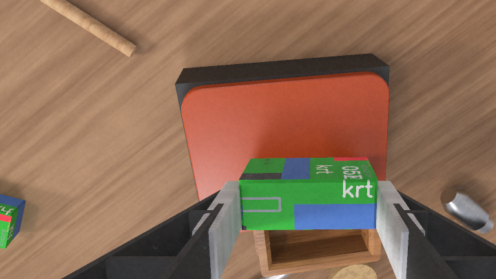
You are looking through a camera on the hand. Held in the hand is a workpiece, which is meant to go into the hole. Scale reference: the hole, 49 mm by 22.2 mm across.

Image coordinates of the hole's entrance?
(321, 242)
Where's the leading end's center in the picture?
(309, 178)
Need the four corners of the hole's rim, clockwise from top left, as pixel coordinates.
(268, 230), (370, 217), (369, 253), (272, 267)
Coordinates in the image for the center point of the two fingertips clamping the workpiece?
(308, 201)
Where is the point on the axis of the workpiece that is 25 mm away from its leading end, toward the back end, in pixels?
(308, 203)
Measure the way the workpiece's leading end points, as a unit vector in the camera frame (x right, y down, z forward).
[0.01, -0.26, 0.97]
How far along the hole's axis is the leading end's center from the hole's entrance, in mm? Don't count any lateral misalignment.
17.6 mm
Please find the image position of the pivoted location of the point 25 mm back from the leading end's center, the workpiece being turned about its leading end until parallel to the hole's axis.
(320, 215)
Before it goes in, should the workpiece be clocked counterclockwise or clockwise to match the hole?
counterclockwise
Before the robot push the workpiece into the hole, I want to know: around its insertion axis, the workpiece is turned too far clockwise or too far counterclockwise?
Too far clockwise
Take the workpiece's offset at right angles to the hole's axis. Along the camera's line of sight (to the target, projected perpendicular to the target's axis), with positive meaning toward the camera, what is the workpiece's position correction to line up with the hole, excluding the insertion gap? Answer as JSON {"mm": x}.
{"mm": -46.7}
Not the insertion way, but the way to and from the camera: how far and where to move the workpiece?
46.7 mm farther from the camera
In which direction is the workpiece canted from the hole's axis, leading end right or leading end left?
Right
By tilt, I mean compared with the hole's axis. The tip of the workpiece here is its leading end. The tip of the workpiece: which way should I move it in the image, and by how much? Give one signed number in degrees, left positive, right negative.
6°
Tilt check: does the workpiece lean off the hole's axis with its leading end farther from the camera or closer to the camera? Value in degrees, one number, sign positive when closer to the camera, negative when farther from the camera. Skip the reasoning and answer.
-13
